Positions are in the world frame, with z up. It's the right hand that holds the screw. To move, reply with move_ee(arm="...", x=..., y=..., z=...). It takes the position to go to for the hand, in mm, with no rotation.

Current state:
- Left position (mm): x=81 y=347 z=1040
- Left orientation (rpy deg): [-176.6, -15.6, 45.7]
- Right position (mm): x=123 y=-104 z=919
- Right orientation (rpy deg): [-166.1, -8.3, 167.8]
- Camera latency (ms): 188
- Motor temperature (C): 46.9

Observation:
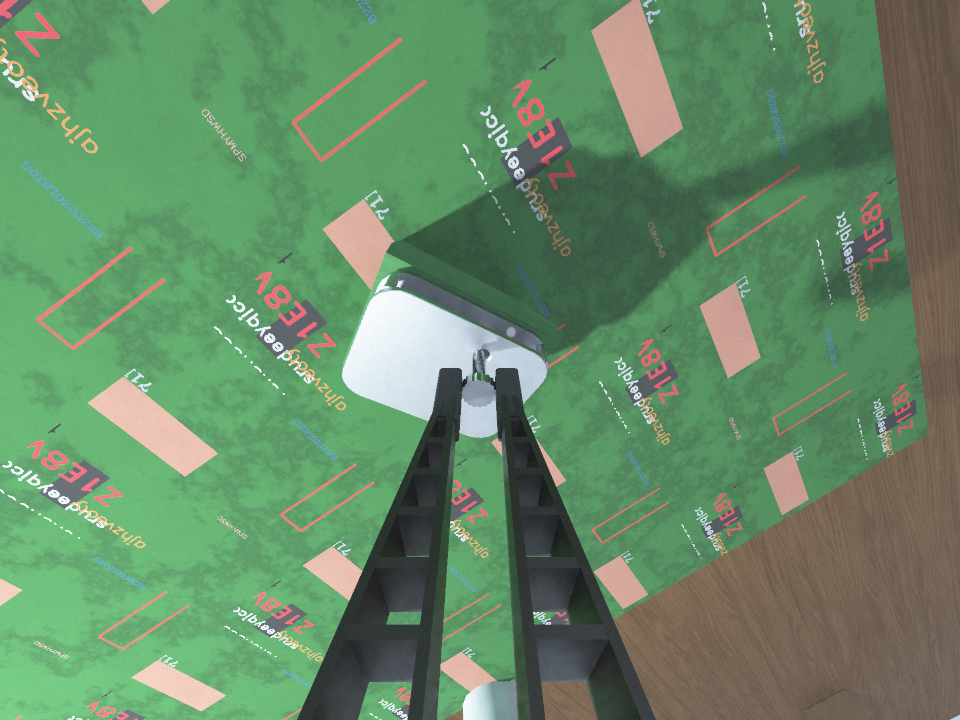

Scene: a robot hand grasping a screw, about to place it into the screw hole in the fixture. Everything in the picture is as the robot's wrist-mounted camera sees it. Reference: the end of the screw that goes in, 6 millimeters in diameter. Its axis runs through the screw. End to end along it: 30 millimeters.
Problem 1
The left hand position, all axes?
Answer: x=81 y=347 z=1040
